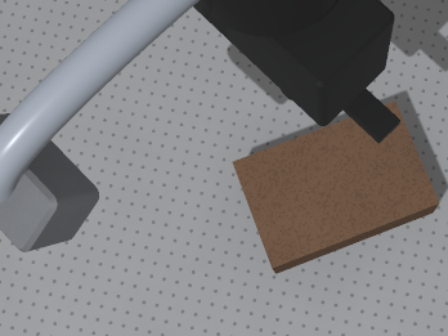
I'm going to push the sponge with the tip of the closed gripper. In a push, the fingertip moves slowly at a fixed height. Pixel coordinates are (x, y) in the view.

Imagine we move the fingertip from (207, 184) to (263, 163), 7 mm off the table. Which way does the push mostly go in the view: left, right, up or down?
right

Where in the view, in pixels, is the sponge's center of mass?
(335, 188)

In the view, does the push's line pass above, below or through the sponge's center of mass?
Above it

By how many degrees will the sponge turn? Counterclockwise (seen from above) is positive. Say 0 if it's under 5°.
-9
